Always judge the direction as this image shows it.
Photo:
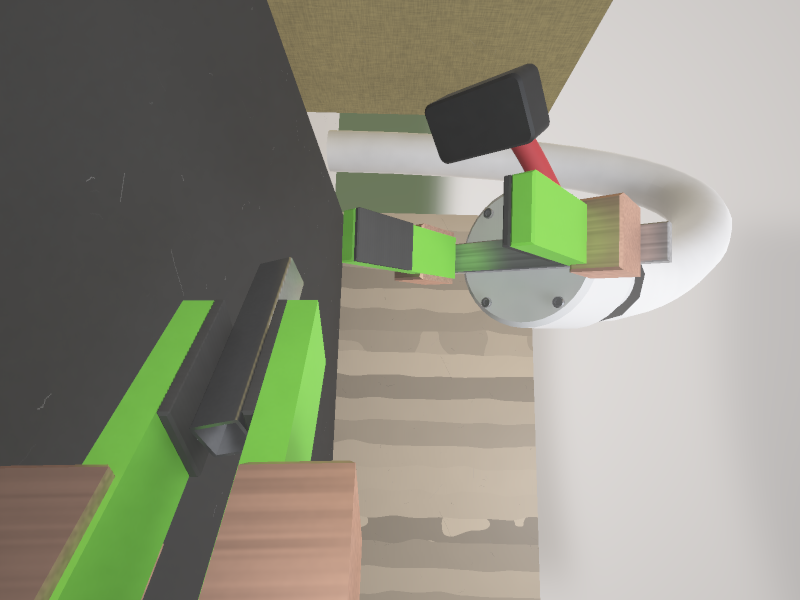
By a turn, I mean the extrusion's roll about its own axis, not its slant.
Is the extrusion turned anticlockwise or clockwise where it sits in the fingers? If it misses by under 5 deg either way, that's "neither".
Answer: Anticlockwise
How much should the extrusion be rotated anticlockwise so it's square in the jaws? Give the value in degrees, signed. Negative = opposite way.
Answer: -15
